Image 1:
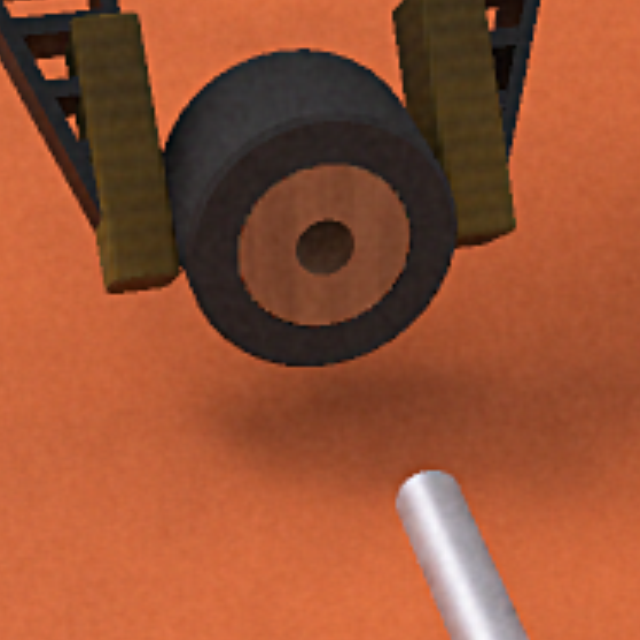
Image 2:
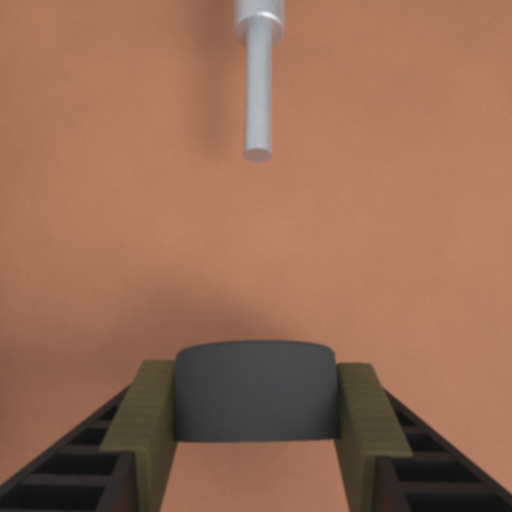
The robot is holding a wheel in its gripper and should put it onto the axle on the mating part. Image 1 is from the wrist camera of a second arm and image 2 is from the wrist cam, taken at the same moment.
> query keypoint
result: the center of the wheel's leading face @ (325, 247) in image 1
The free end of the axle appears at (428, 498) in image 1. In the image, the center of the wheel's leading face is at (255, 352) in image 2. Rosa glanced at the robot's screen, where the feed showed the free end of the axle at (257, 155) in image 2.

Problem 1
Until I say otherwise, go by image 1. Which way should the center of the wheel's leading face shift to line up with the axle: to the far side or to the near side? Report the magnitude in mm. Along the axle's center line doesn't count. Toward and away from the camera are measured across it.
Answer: Far side, 2 mm

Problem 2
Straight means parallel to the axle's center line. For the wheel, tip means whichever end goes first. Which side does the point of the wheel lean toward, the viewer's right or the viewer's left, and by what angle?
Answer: The viewer's right, 2°
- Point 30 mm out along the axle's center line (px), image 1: (365, 354)
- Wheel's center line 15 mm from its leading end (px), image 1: (296, 190)
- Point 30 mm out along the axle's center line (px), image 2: (256, 265)
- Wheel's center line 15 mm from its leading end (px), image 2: (256, 423)
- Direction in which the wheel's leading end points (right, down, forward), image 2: [-0.02, -0.95, 0.32]
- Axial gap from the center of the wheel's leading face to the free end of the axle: 51 mm
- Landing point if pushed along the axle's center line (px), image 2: (257, 150)
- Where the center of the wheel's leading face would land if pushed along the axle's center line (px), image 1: (427, 480)
